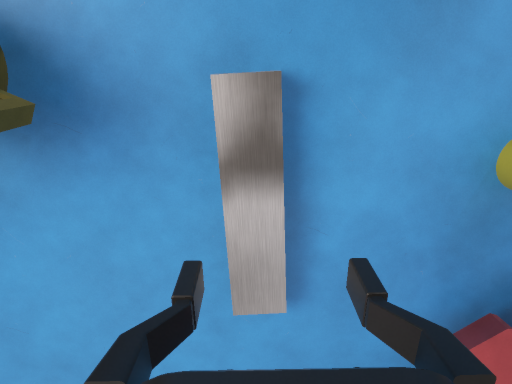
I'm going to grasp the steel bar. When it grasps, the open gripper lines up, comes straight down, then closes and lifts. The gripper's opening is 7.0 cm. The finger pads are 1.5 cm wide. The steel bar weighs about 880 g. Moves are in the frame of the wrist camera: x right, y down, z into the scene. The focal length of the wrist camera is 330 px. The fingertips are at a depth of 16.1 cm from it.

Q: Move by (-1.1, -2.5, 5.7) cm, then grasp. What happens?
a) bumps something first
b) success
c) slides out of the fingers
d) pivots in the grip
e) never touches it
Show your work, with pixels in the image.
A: Open fingertips: (201, 215) and (307, 214)
Their height above the table: 1.1 cm
Way in: clear.
The fingers overlap it by 0.6 cm from their tips.
Width at the pads: 3.9 cm
Once gripped, the pads press on it head-on.
Weight: about 880 g
Center of mass: (253, 205), 0.6 cm horizontally from the middle of where it's gripped
The pads can hold that.
Answer: b
